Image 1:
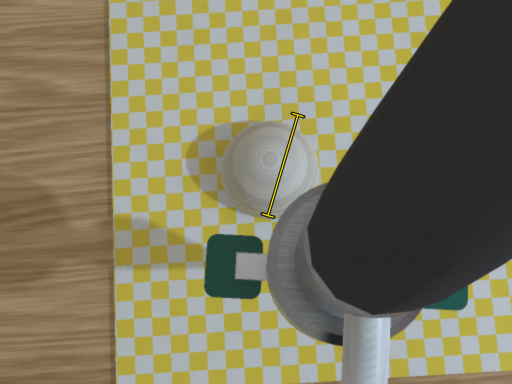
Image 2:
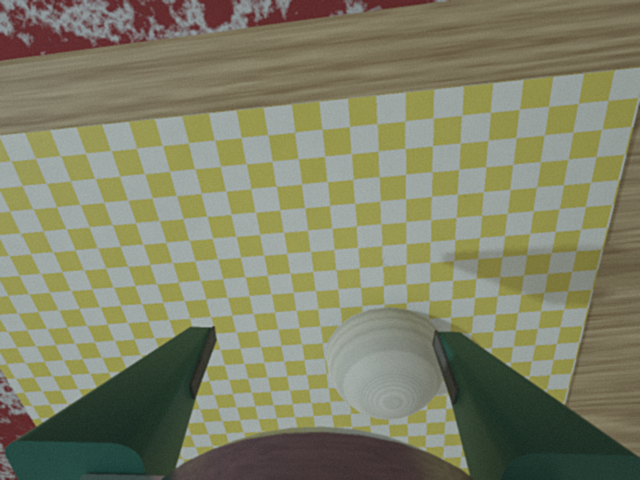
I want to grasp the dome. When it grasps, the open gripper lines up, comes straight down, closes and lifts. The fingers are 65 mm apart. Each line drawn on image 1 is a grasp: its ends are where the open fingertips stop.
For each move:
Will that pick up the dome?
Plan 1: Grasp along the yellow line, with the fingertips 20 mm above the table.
No
